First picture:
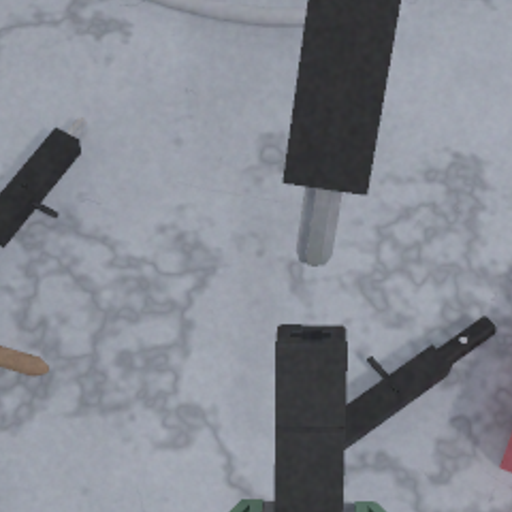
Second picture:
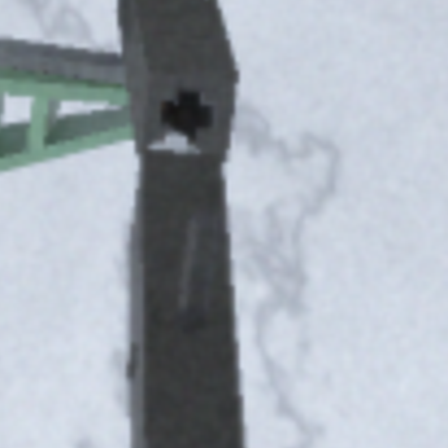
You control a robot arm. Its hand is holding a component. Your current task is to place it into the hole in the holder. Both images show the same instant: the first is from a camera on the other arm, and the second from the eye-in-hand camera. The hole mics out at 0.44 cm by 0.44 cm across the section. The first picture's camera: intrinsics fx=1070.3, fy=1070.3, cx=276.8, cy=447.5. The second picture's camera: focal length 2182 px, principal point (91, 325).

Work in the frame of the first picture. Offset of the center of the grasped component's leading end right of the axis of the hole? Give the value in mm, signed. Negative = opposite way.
-0.1

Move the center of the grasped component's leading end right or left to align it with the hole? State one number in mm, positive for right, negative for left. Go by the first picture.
+0.1

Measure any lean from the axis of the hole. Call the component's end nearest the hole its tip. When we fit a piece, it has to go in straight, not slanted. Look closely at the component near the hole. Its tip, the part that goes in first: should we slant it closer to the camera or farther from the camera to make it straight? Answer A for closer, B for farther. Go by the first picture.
A

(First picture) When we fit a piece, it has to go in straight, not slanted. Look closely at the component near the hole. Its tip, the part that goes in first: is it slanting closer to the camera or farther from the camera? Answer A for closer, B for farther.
B

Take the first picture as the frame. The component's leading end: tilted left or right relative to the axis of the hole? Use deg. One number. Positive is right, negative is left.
-8

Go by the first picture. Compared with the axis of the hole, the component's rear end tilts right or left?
right

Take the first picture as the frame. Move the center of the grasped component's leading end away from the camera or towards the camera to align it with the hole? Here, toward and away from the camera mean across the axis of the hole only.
away

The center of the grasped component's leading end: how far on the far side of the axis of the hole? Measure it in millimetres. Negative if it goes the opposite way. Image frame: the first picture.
-1.7

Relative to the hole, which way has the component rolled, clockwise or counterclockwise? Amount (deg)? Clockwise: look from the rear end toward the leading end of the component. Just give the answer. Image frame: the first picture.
0°
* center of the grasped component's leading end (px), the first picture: (312, 263)
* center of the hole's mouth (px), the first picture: (311, 334)
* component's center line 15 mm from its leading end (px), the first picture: (334, 118)
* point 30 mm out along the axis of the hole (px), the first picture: (316, 45)
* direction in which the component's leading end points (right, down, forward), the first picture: [-0.14, 0.90, 0.42]
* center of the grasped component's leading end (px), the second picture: (173, 149)
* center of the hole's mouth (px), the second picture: (187, 116)
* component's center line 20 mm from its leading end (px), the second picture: (178, 279)
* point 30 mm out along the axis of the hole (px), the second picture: (216, 257)
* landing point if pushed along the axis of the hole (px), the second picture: (167, 113)
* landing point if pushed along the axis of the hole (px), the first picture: (310, 338)
